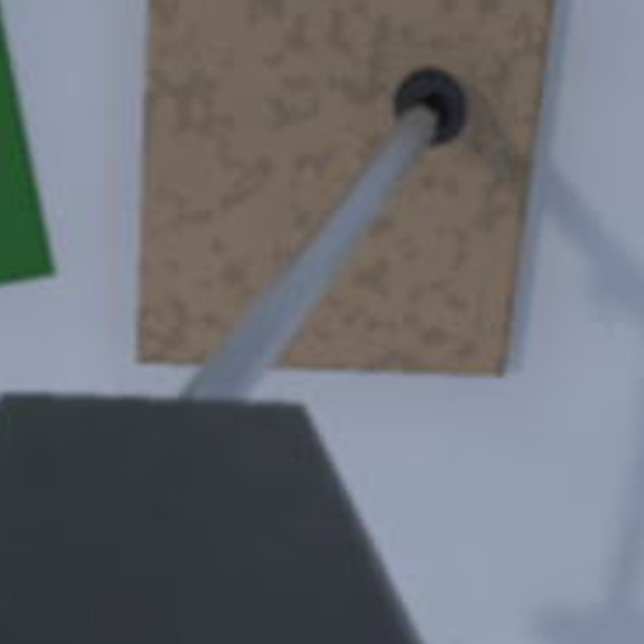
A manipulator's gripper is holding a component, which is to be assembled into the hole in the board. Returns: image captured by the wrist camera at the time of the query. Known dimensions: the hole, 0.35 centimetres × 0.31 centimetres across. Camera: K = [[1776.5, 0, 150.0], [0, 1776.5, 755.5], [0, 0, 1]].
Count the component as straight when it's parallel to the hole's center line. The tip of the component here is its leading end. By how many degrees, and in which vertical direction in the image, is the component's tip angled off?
4° up
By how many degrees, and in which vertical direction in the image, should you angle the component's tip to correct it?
4° down
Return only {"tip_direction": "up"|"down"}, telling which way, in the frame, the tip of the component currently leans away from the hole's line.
{"tip_direction": "up"}
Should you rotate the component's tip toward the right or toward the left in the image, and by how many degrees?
Toward the left, 17°
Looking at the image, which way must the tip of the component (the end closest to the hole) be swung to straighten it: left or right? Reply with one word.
left
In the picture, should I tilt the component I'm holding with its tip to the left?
Yes
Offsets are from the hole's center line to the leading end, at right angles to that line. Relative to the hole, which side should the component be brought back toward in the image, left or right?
Right
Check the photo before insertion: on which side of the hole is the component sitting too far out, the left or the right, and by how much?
The left, 2.1 mm
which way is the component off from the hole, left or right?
left
